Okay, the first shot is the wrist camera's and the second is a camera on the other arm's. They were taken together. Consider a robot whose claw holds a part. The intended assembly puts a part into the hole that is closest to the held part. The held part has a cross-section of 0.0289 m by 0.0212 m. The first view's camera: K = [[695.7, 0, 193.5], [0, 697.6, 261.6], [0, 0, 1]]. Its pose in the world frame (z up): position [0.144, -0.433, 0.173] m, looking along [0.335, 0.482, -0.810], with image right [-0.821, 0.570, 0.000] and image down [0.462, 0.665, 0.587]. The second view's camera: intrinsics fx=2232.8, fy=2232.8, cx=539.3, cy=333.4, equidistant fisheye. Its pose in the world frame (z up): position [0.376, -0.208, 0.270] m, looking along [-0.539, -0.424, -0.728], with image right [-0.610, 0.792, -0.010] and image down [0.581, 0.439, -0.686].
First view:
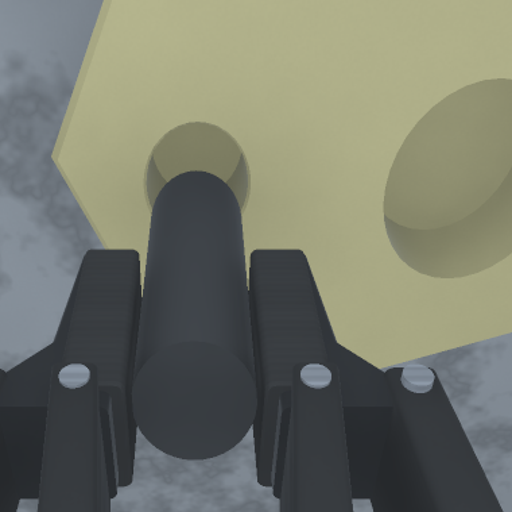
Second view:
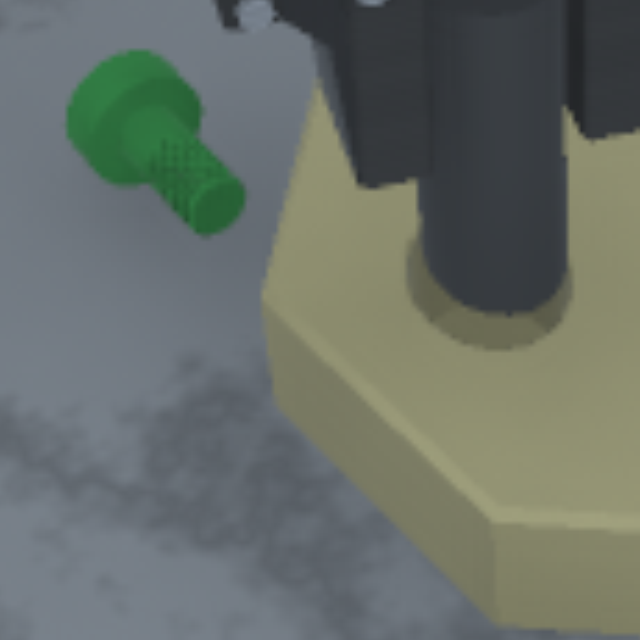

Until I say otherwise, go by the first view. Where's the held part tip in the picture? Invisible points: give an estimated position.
(196, 225)
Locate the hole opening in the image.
(197, 186)
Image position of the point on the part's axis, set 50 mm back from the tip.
(194, 381)
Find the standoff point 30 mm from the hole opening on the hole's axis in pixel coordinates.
(197, 259)
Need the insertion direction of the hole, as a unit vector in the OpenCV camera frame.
[0.00, -0.59, 0.81]
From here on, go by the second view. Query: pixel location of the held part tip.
(493, 247)
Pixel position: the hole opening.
(487, 272)
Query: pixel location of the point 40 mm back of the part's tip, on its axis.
(484, 39)
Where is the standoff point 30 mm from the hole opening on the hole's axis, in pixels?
(482, 125)
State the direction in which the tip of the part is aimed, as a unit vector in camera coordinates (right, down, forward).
[0.02, 0.68, 0.73]
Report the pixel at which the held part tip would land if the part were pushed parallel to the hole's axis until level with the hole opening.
(495, 293)
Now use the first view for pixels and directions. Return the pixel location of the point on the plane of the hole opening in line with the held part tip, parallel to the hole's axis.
(196, 203)
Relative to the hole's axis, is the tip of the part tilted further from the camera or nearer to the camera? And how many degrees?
0 degrees
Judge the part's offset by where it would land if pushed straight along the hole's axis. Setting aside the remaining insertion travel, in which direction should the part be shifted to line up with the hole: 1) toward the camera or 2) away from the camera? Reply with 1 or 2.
1
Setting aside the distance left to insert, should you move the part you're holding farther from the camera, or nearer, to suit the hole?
Nearer
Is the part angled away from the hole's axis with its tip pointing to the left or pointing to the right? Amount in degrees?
Right, 1 degree
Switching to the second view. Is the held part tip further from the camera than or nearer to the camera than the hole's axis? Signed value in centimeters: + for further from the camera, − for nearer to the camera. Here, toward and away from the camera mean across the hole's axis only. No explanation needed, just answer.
-0.47
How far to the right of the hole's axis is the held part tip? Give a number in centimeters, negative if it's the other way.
+0.11
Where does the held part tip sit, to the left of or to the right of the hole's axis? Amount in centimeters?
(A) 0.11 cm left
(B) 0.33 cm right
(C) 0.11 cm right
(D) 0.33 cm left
C
